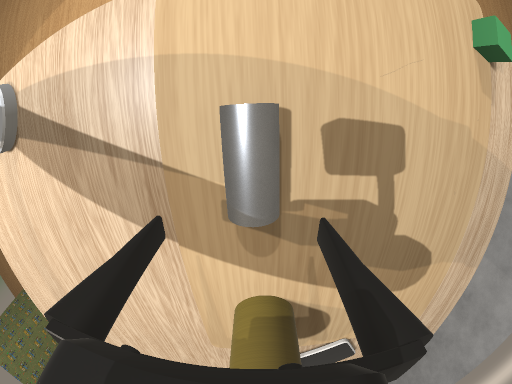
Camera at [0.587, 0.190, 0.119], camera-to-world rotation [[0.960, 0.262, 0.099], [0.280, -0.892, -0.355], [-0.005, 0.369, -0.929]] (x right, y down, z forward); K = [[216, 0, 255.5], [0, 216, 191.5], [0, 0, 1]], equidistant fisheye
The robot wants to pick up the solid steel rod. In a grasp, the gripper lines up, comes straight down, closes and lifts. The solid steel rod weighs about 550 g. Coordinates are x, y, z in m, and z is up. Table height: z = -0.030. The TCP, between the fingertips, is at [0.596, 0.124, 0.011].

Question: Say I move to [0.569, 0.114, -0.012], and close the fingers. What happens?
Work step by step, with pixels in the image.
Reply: Open fingertips: [143, 211] and [270, 214]
Their height above the table: 0.018 m
Way in: a finger hits the solid steel rod at [271, 222].
Answer: A finger hits the solid steel rod on the way in.

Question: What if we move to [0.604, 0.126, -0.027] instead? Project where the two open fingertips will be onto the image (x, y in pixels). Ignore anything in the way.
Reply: [192, 201] and [317, 202]

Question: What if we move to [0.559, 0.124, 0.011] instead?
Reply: [115, 210] and [259, 214]

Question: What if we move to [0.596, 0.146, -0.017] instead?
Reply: [182, 178] and [320, 179]
